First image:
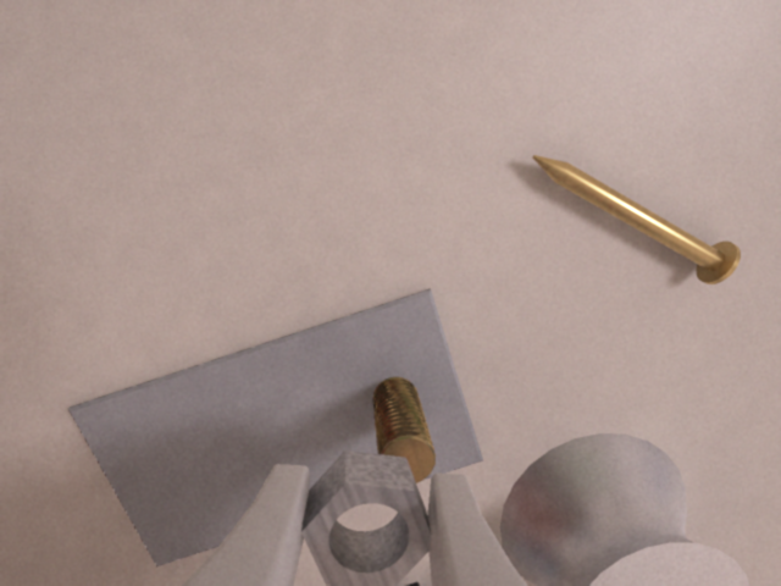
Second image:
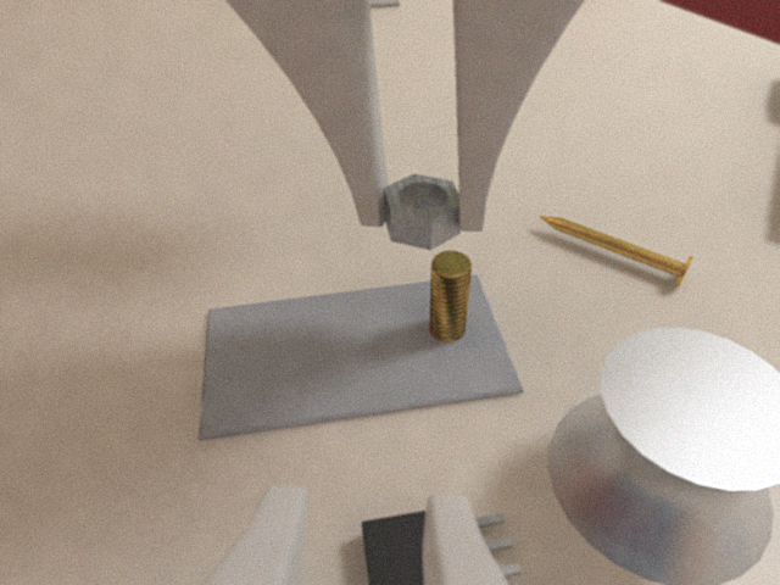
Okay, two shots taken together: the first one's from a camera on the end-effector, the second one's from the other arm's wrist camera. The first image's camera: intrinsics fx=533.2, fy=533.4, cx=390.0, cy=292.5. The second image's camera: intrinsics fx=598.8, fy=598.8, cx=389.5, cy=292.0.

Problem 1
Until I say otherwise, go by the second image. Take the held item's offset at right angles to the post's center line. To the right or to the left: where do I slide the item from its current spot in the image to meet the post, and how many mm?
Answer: To the right, 7.5 mm
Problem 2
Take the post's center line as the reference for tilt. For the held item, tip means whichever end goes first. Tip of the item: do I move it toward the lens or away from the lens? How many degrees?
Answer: Away from the lens, 2°
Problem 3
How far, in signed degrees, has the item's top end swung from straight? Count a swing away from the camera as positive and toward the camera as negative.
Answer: +2°
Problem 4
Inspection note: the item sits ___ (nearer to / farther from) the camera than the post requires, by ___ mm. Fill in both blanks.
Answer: Farther from, 0.9 mm
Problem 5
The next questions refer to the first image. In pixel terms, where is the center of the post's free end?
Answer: (407, 462)
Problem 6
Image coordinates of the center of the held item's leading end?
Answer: (365, 500)
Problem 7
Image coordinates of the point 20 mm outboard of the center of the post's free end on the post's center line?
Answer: (424, 548)
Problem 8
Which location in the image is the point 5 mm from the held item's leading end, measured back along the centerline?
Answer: (367, 521)
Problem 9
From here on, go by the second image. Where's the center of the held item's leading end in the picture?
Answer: (421, 226)
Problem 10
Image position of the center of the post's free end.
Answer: (451, 262)
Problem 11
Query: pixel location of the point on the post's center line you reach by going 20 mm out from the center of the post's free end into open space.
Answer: (456, 193)
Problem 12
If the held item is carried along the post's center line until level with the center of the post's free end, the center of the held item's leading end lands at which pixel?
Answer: (420, 258)
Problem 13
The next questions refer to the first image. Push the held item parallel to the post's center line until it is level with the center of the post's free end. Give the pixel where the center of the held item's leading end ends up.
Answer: (363, 462)
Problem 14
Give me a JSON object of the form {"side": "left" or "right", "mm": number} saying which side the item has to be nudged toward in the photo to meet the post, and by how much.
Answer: {"side": "right", "mm": 7.4}
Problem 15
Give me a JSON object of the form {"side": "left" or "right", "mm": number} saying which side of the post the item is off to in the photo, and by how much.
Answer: {"side": "left", "mm": 7.4}
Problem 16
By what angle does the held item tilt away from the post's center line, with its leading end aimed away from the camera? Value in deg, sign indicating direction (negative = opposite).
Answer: 2
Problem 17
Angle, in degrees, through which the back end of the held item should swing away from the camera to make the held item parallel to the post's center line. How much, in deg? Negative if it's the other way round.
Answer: 2
